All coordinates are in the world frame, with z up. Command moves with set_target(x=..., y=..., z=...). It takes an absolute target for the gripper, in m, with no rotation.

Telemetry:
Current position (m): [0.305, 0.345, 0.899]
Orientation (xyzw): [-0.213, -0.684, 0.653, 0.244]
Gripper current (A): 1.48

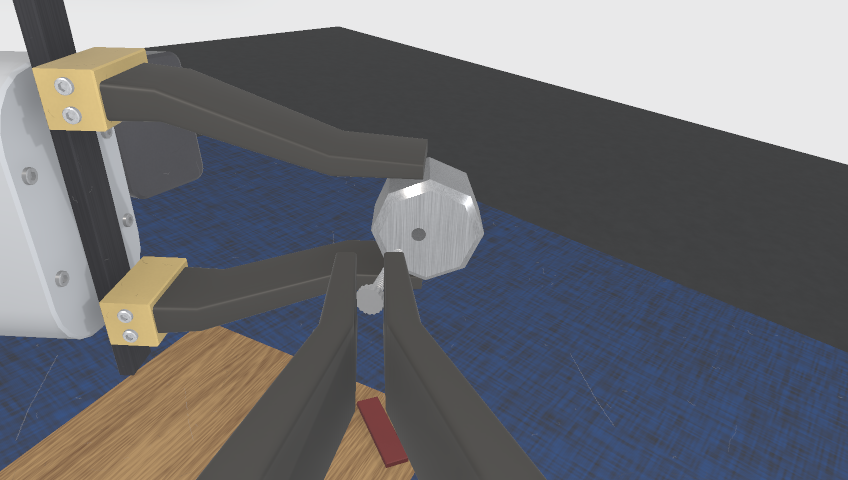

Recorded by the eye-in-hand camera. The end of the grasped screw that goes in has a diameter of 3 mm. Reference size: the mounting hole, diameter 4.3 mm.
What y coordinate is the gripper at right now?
0.345 m
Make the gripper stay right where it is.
set_target(x=0.305, y=0.345, z=0.899)
